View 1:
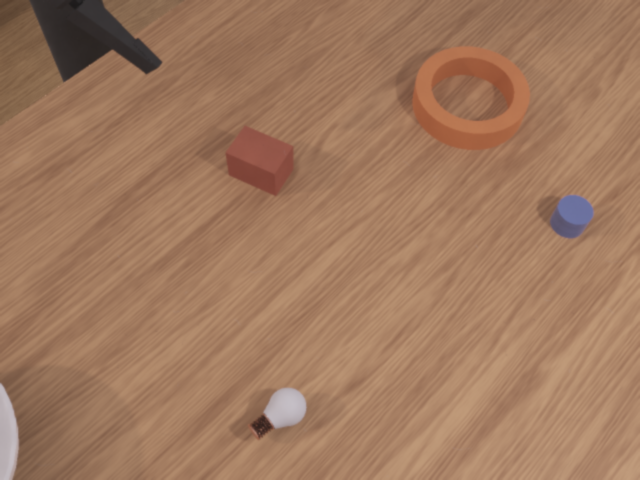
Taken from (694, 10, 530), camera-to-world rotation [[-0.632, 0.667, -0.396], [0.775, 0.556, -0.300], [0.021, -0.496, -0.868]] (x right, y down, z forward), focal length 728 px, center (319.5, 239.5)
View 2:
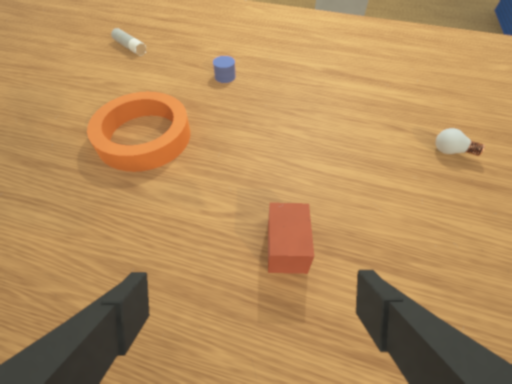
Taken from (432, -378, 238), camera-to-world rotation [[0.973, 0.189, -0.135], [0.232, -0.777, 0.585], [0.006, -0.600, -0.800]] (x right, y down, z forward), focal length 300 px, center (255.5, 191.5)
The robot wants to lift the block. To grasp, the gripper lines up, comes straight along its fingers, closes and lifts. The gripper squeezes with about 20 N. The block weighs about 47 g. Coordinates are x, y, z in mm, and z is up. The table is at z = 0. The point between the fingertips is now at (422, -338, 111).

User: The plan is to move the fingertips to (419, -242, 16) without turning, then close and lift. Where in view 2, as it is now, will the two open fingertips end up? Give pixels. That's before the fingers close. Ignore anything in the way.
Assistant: (226, 221) and (327, 220)

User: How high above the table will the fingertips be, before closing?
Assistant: 16 mm

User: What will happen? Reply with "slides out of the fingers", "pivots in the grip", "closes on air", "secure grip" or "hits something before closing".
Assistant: secure grip
